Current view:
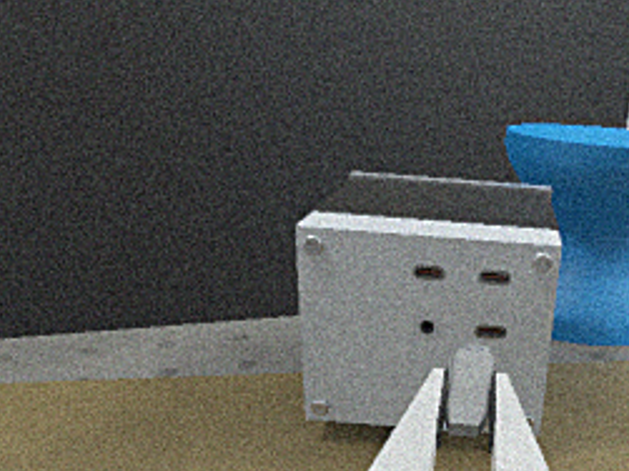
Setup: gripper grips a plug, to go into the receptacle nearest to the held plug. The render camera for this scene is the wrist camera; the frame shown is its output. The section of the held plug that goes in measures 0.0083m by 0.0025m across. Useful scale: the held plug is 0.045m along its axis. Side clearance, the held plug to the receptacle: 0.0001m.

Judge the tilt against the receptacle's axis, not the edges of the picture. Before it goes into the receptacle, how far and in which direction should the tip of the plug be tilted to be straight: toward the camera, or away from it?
3° away from the camera

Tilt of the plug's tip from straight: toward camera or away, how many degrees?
Toward, 3°

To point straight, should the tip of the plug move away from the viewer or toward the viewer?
away

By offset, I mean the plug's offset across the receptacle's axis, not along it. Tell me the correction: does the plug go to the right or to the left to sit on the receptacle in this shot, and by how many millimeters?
To the right, 4.1 millimeters

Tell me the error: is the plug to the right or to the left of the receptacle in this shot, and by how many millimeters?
To the left, 4.1 millimeters

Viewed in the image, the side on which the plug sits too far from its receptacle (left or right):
Left

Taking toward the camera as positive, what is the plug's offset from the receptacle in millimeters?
2.1 mm

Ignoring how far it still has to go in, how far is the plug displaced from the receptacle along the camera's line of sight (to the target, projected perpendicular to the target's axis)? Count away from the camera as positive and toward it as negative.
-2.1 mm

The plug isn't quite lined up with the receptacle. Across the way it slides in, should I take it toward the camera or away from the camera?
away
